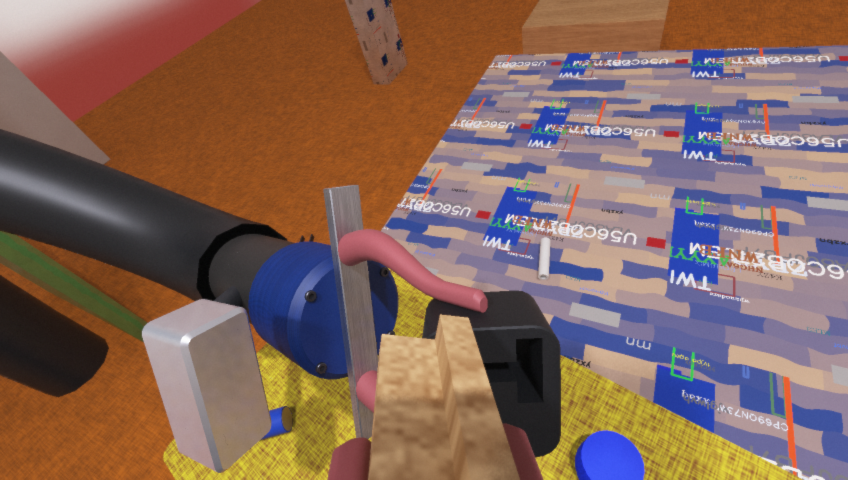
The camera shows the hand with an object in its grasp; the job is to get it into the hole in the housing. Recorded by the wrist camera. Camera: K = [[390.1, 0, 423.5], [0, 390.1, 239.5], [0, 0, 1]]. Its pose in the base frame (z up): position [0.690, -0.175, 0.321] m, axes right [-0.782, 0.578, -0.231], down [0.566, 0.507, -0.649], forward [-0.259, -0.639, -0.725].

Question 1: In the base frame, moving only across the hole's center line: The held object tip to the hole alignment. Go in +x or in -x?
-x
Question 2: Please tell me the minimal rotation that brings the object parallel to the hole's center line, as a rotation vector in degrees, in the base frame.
[8, -2, -4]
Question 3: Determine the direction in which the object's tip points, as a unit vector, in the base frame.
[-0.39, -0.80, -0.46]
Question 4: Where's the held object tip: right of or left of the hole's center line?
left
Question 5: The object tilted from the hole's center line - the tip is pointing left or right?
left
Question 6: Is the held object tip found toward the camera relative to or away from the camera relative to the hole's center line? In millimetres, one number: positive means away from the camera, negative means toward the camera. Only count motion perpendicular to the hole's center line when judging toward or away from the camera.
-17.2
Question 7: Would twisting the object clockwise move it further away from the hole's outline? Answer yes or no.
Yes
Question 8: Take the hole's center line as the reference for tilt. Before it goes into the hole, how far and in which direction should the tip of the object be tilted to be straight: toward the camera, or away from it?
7° away from the camera
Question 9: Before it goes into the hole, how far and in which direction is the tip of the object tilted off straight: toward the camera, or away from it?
7° toward the camera
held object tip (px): (420, 347)
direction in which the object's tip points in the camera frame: [-0.06, -0.33, 0.94]
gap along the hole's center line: 14.1 mm
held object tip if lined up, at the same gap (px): (514, 401)
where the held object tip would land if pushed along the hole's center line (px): (424, 323)
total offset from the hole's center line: 28.5 mm
